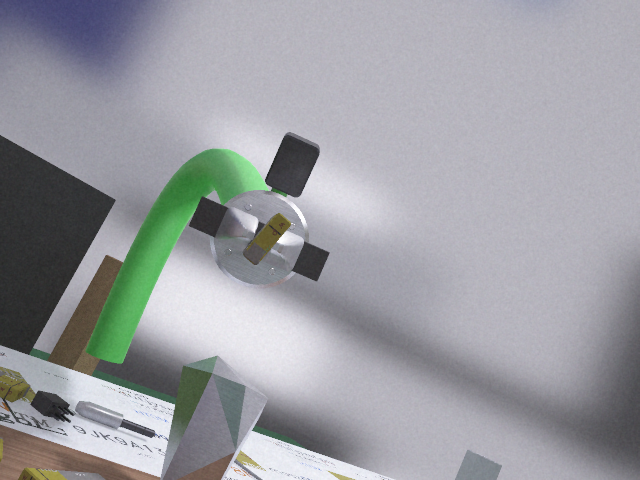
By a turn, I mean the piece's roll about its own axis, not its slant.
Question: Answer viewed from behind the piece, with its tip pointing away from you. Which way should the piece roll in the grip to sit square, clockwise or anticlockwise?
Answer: clockwise
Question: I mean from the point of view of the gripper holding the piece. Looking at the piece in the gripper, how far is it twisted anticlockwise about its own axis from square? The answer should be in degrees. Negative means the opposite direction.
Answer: 17
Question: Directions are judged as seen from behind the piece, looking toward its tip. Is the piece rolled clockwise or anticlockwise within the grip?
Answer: anticlockwise
